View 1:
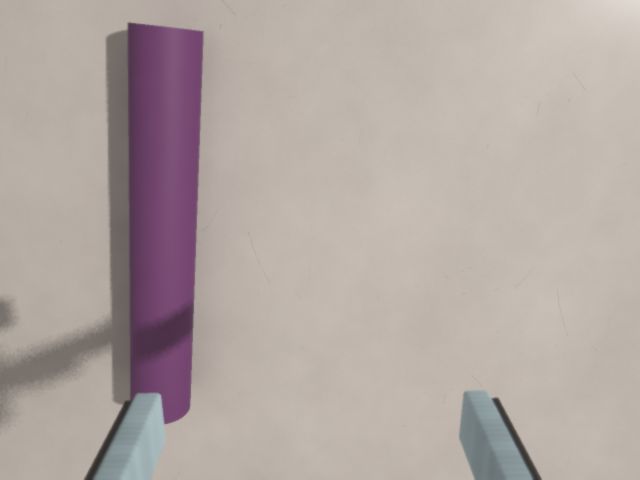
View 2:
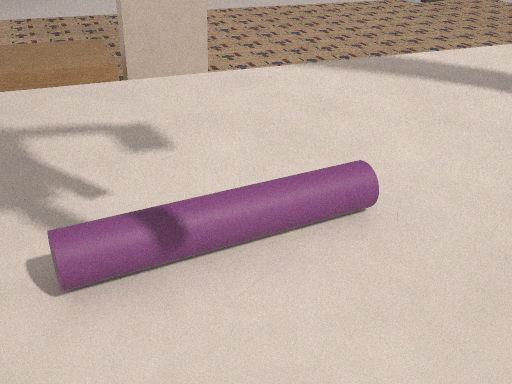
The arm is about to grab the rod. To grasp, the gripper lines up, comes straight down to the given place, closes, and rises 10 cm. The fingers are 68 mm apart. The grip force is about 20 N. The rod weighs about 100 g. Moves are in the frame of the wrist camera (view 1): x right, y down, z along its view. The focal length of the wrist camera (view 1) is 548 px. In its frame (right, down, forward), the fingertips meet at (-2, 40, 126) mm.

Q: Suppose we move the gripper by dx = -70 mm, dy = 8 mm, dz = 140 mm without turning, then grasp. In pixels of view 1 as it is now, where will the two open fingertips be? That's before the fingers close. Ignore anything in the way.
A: (102, 340) and (243, 339)

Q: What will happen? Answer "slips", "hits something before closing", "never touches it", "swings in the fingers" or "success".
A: success

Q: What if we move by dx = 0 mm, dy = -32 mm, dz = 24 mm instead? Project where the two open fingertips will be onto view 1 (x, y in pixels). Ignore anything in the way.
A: (189, 270) and (437, 268)

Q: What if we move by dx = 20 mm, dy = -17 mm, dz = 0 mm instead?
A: (253, 340) and (549, 338)
